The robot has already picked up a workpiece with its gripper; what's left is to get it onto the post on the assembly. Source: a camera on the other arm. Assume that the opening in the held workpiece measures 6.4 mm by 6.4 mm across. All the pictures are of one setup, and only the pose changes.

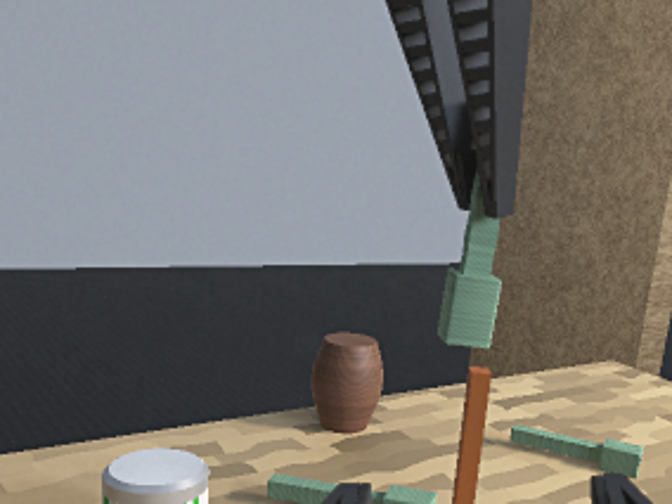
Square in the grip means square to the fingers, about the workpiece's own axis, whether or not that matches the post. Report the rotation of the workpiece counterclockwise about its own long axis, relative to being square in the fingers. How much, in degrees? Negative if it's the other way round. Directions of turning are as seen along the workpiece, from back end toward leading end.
-18.0
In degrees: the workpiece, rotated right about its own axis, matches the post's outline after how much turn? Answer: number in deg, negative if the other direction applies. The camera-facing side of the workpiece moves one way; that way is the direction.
-0.6
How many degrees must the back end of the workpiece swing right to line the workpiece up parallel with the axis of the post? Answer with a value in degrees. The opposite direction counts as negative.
-2.8
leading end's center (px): (462, 341)
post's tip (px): (480, 370)
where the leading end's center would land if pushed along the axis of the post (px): (459, 371)
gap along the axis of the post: 9.3 mm

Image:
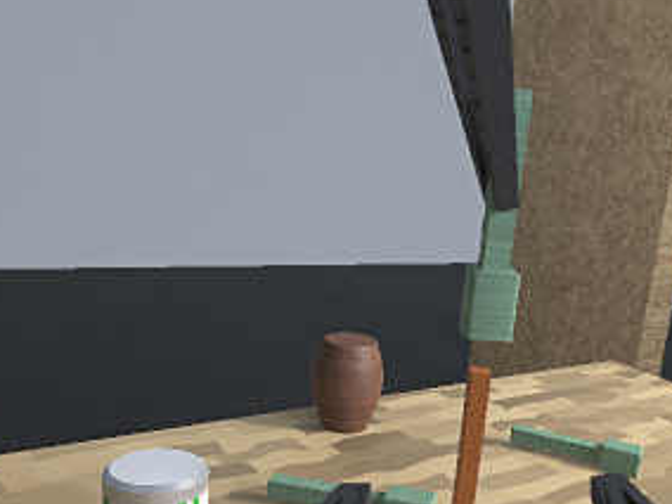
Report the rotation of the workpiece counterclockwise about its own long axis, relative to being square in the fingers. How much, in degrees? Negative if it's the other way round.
0.0
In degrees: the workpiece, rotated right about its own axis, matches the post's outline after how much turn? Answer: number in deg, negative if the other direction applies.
0.0
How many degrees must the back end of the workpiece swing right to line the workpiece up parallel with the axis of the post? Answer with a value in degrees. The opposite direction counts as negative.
0.0
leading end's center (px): (484, 335)
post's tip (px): (480, 370)
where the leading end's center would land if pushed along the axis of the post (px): (480, 370)
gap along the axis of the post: 11.0 mm

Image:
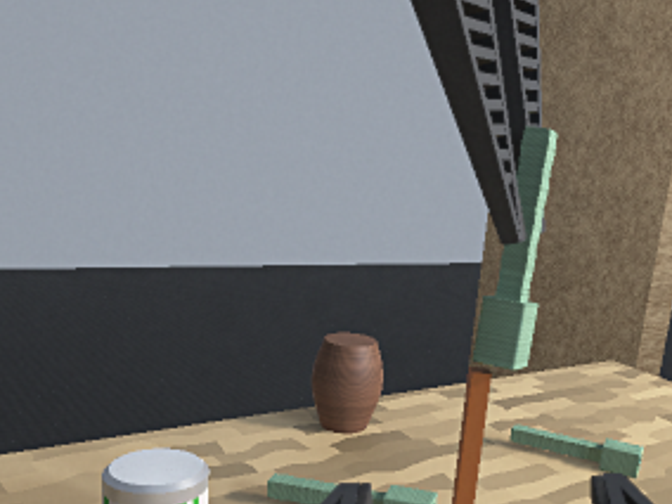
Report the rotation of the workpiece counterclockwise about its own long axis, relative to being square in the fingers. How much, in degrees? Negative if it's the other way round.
0.0
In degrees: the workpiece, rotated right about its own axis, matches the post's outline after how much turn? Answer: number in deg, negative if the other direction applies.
+32.5
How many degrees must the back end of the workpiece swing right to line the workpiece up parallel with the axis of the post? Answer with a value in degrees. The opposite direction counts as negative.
-2.5
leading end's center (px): (499, 364)
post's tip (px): (480, 370)
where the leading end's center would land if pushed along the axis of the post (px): (498, 370)
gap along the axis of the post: 2.2 mm

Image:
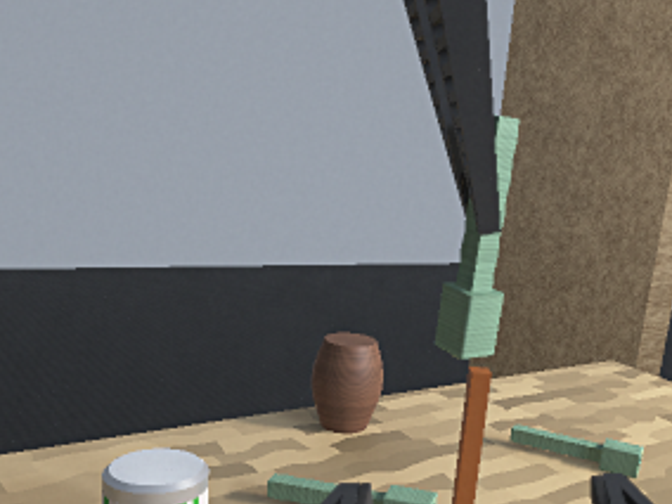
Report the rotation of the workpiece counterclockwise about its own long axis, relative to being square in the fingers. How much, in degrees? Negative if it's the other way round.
+30.5
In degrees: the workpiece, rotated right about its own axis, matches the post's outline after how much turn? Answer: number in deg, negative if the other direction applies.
-30.5
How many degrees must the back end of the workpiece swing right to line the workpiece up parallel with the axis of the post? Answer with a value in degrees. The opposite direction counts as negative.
-1.9
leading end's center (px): (463, 350)
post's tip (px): (480, 370)
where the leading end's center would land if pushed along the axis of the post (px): (462, 361)
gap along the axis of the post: 3.7 mm

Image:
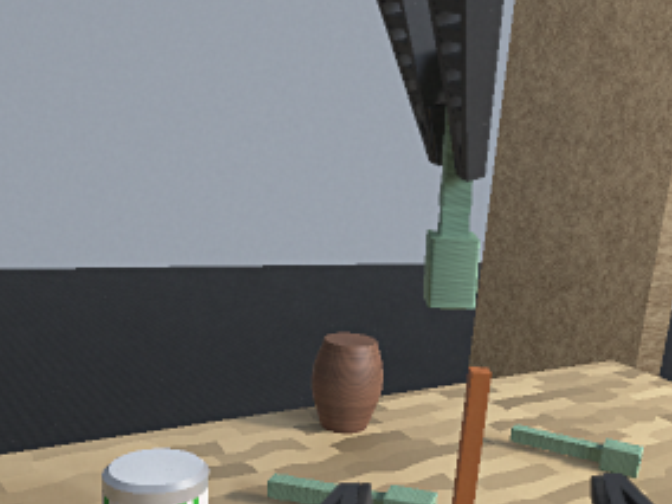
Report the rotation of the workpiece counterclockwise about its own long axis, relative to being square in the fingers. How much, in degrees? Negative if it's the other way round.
-19.3
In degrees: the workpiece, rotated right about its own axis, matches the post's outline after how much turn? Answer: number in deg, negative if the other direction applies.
0.0
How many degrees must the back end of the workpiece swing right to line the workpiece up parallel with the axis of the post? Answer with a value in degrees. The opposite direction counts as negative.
+2.4
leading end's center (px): (448, 302)
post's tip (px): (480, 370)
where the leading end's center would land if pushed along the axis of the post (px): (440, 366)
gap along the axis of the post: 19.8 mm

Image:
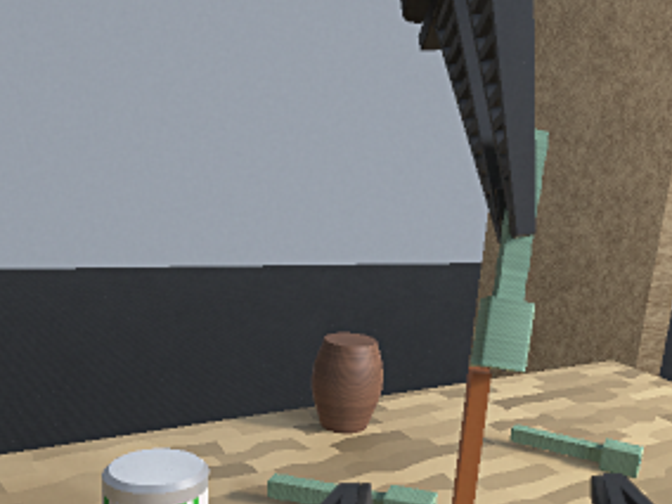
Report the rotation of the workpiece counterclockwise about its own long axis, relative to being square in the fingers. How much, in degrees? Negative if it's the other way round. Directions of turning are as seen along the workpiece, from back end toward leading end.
-0.3
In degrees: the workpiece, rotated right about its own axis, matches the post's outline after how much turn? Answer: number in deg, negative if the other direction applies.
+0.8
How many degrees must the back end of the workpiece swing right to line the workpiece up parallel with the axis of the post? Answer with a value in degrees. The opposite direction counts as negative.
-1.1
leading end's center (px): (497, 368)
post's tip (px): (480, 370)
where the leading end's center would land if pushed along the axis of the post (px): (495, 380)
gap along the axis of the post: 3.6 mm

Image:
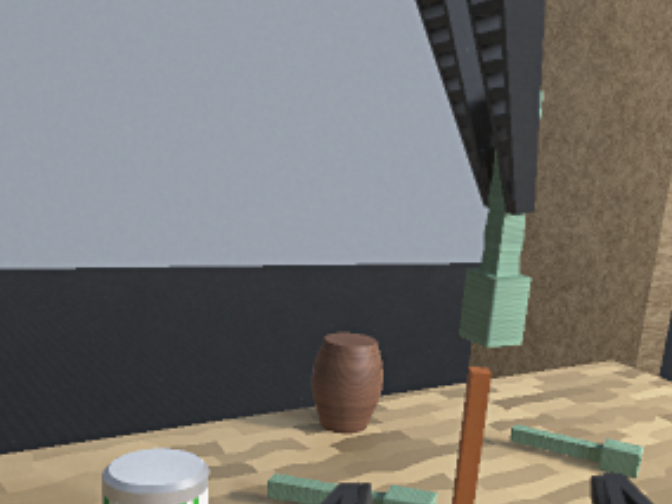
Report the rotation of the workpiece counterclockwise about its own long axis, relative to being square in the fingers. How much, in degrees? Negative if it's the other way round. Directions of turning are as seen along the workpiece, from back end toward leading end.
+15.7
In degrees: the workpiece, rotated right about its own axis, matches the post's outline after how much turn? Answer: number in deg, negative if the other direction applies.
-27.3
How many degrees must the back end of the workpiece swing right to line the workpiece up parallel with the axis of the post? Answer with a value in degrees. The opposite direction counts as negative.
-0.1
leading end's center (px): (490, 339)
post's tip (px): (480, 370)
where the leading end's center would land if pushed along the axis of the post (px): (485, 375)
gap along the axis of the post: 11.0 mm

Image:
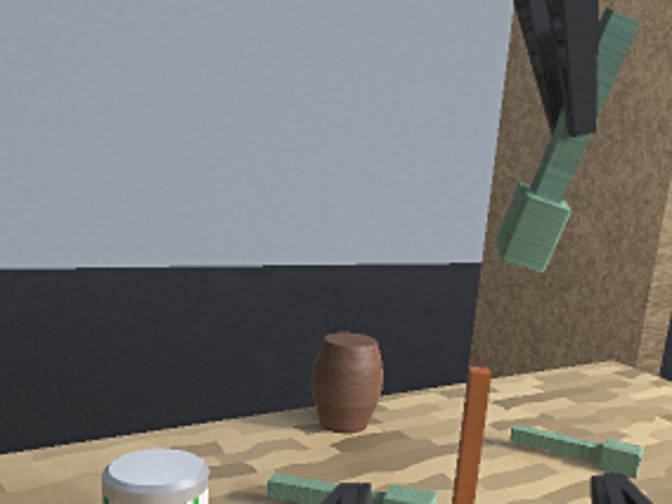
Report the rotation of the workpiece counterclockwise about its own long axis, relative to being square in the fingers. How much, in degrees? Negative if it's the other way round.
+1.4
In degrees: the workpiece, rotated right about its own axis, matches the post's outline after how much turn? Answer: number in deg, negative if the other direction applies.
0.0
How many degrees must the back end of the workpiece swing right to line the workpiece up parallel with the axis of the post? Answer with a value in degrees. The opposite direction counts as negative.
-14.7
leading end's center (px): (518, 258)
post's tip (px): (480, 370)
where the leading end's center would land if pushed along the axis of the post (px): (502, 371)
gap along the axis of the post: 34.8 mm
